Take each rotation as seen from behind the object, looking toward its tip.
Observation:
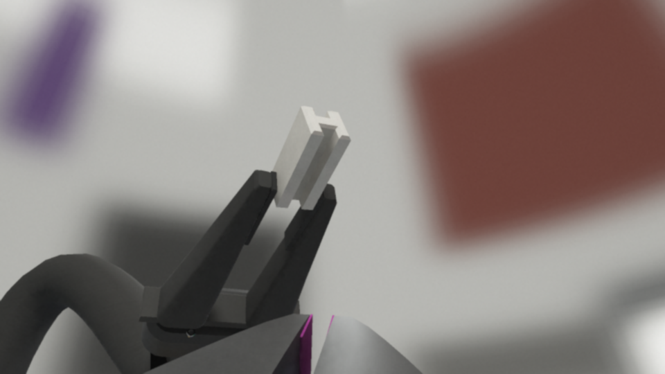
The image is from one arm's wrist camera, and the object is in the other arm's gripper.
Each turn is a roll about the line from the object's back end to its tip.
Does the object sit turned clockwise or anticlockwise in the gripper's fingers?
clockwise
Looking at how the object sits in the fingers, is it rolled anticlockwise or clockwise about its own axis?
clockwise
